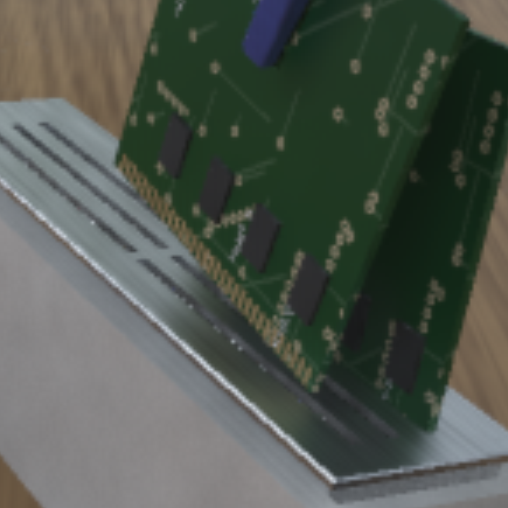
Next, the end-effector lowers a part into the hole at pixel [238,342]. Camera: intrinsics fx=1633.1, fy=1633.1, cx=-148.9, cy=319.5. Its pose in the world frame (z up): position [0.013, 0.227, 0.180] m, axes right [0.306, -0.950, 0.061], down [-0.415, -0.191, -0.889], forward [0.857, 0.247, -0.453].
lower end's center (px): x=207, y=269
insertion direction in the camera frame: [-0.06, 0.89, 0.45]
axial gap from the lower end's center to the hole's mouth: 8 mm
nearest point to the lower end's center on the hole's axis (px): x=246, y=300
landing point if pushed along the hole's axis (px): x=199, y=310

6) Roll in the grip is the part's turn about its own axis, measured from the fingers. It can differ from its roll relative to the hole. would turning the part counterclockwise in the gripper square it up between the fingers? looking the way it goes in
yes

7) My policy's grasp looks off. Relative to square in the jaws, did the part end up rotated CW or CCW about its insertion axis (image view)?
CW

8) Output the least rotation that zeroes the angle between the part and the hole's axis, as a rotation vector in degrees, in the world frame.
[-8, 9, 0]

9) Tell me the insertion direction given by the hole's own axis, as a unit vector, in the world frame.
[0.00, 0.00, -1.00]

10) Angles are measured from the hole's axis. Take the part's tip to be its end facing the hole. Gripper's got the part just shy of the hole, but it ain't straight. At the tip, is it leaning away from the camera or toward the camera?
Away

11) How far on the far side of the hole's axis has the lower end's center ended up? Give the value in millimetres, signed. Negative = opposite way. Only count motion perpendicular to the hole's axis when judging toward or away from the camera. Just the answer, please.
+10

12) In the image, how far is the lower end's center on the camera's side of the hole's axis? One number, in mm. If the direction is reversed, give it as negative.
-10

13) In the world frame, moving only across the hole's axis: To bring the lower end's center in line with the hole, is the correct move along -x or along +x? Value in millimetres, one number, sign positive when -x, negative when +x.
+9
